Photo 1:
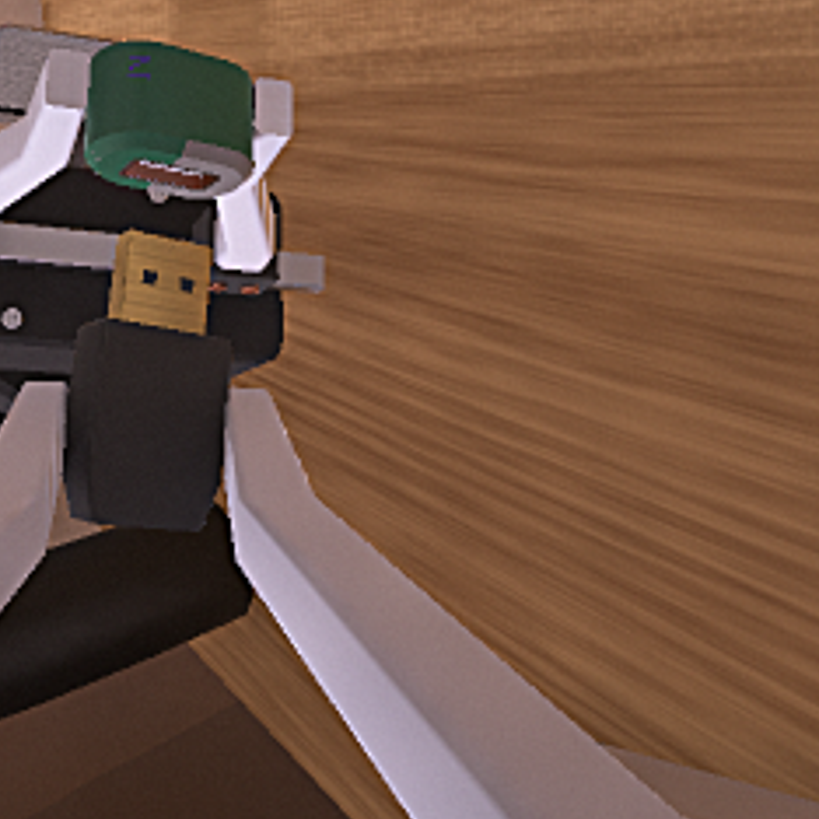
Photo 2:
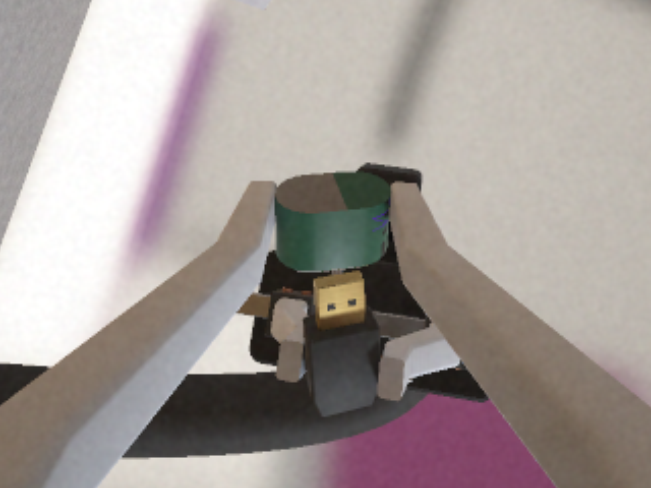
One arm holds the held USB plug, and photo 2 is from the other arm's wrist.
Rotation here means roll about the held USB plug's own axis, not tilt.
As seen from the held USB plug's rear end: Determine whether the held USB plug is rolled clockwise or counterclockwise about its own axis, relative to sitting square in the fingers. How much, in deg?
24.9° clockwise
